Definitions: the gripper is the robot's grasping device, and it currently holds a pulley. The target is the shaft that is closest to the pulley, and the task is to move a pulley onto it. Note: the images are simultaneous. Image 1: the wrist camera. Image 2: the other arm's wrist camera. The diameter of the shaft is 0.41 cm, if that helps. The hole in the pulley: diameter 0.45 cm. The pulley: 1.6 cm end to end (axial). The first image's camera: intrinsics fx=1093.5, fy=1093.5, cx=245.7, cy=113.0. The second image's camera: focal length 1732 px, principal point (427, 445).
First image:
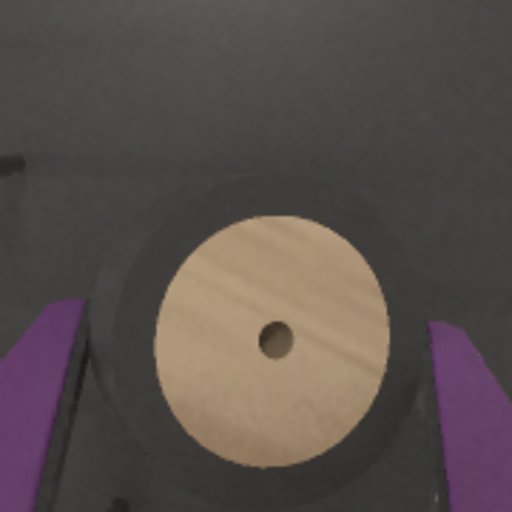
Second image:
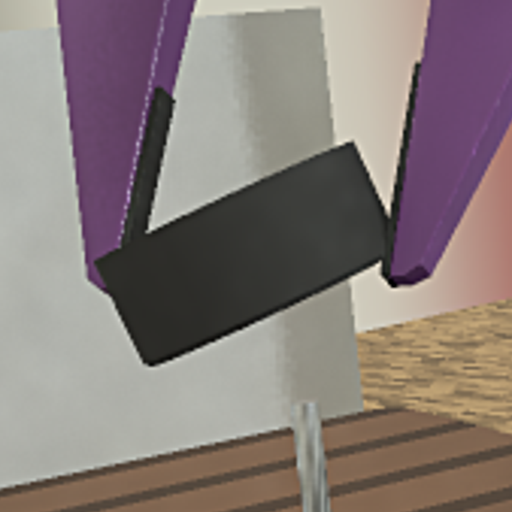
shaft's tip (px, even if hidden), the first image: (229, 330)
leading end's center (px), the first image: (234, 323)
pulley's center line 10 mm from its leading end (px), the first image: (259, 333)
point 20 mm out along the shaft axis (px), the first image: (224, 361)
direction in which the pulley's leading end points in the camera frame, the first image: [-0.31, 0.06, 0.95]
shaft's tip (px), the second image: (304, 401)
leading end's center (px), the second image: (274, 308)
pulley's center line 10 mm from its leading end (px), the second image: (243, 242)
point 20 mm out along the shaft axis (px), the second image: (288, 261)
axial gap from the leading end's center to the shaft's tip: 14.0 mm
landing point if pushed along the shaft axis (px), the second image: (286, 407)
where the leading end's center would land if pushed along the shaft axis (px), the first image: (237, 305)
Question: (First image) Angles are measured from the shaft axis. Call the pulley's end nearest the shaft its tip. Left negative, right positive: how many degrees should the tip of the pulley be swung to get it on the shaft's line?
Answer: 19°
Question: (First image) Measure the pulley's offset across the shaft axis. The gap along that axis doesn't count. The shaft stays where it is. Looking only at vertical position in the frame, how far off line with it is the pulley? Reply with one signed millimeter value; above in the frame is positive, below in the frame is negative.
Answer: +3.6 mm
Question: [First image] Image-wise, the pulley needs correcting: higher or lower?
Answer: Lower
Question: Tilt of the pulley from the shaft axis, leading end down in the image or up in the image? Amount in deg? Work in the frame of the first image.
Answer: 3° down
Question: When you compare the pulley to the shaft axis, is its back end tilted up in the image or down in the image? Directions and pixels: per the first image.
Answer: up
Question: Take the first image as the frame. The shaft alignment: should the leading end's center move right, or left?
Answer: left
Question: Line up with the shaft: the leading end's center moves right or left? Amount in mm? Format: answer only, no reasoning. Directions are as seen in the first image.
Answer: 1.1 mm left
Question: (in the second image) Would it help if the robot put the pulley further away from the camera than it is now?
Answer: Yes
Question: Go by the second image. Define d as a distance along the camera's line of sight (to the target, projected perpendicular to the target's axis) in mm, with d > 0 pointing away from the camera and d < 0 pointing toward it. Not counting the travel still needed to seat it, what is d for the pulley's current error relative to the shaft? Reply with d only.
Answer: -2.7
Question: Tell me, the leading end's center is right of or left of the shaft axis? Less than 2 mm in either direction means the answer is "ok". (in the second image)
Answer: left
